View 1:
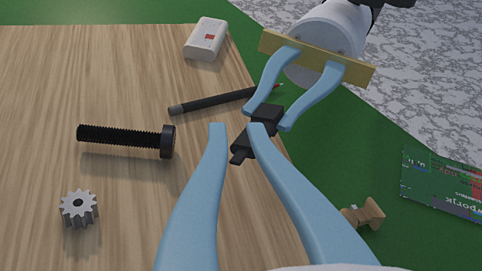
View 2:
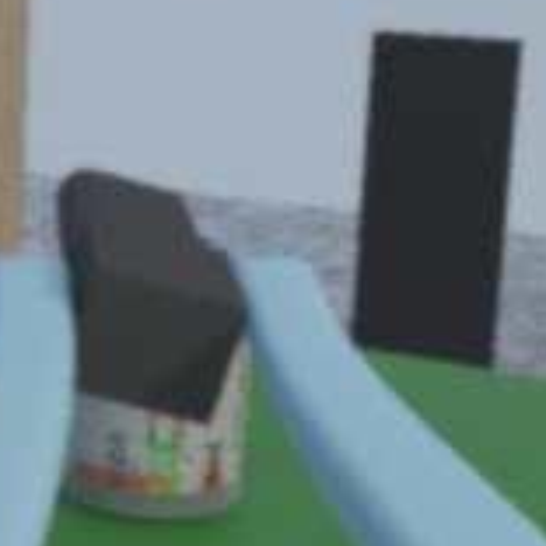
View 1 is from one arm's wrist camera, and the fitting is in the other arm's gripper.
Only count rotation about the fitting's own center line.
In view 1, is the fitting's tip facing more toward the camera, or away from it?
toward

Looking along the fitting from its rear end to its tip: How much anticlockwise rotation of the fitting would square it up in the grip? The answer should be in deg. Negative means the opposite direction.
16

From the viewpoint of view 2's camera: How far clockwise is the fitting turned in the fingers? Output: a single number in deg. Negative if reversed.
16
